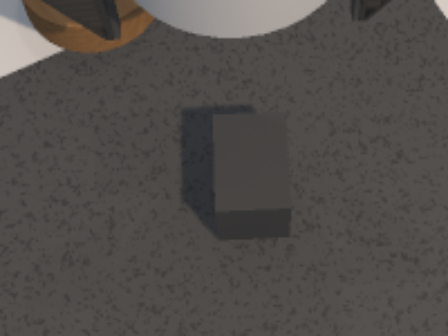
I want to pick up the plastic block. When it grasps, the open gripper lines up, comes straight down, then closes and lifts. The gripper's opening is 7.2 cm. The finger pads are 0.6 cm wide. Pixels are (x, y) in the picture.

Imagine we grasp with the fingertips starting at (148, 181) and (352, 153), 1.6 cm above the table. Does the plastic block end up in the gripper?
Yes.
